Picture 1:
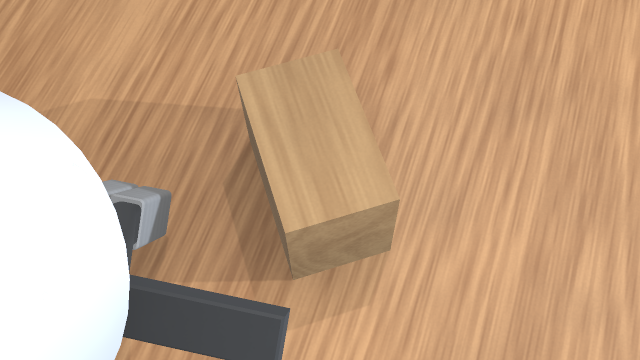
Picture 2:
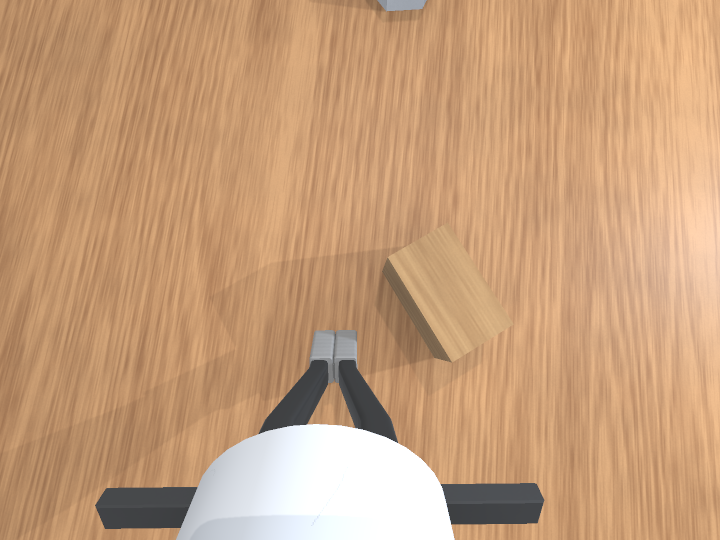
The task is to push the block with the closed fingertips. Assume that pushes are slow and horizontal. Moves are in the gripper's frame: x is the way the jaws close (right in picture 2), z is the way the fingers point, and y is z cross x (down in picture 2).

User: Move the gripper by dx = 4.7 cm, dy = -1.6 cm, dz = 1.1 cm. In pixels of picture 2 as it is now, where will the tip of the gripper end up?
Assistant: (430, 300)

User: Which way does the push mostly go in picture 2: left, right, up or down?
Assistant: right

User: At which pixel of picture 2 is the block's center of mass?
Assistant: (440, 294)

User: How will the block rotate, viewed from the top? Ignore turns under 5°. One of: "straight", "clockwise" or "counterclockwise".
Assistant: straight
